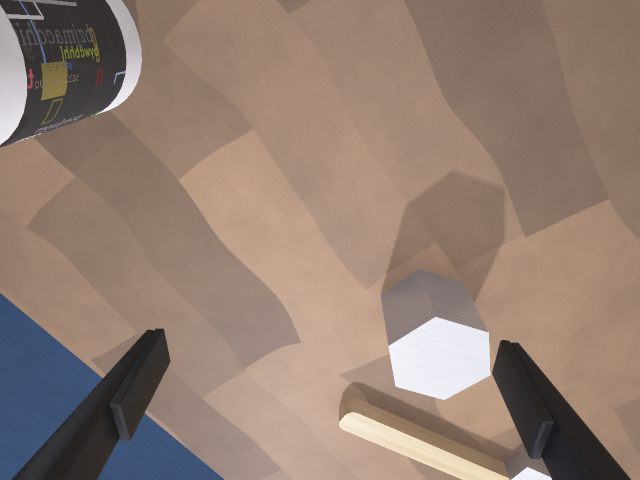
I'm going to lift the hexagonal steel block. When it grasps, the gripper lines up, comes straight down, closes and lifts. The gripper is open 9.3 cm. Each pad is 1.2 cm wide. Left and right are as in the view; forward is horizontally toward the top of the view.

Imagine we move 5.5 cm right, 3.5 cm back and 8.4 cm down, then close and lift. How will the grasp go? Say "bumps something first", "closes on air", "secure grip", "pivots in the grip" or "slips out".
slips out

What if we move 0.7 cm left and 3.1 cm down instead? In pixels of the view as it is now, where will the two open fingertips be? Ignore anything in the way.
(180, 284) and (443, 292)

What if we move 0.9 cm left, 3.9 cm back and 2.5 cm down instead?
(186, 378) and (429, 388)

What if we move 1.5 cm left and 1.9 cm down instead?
(142, 305) and (427, 314)

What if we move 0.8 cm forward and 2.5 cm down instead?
(191, 276) and (474, 284)
